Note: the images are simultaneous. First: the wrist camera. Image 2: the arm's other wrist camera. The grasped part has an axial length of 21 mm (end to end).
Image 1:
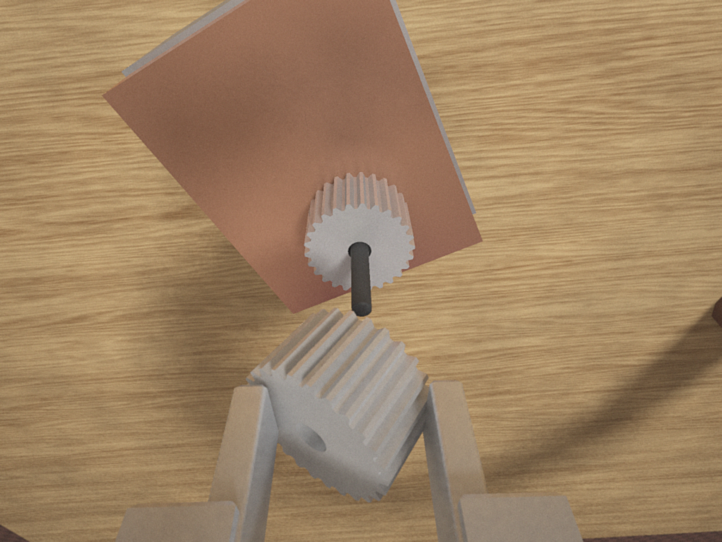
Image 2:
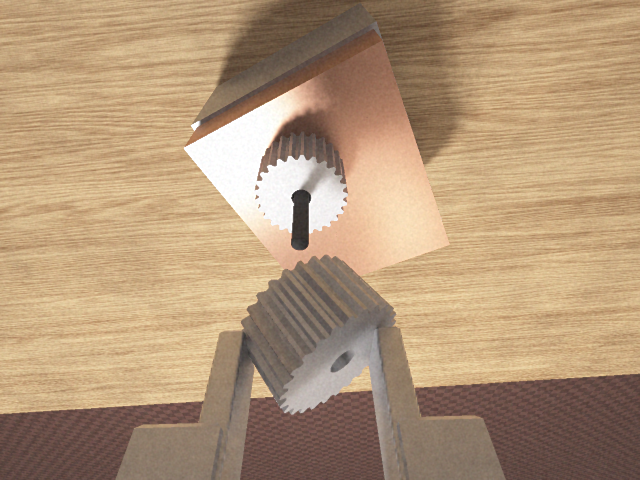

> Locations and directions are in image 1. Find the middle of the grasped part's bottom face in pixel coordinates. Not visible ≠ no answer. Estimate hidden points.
(364, 371)
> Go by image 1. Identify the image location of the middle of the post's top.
(361, 310)
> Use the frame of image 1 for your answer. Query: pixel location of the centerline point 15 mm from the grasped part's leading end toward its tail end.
(326, 417)
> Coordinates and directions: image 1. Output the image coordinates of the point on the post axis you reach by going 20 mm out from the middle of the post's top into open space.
(363, 367)
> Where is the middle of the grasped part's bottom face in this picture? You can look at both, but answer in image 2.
(298, 306)
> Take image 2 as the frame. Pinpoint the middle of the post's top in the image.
(299, 244)
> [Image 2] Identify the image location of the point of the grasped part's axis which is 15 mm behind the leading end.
(329, 344)
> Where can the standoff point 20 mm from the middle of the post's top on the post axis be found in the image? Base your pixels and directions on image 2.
(298, 290)
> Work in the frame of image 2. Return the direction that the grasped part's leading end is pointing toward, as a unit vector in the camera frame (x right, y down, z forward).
[-0.59, -0.55, 0.59]
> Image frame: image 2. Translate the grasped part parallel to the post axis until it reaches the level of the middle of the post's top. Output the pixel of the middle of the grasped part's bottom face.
(300, 251)
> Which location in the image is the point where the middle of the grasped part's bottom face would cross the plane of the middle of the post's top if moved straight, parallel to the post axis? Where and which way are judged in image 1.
(361, 302)
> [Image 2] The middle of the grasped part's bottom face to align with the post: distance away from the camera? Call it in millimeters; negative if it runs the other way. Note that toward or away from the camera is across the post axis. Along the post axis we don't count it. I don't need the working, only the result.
-3
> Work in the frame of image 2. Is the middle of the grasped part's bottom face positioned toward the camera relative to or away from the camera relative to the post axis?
Away
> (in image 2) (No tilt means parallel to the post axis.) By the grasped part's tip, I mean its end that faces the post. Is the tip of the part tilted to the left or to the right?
The tip is tilted to the left.
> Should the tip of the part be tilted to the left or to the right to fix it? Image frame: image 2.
The tip should be tilted to the right.
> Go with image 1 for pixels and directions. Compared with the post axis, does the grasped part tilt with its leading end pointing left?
No
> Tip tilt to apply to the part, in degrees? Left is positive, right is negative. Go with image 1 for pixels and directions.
+34°
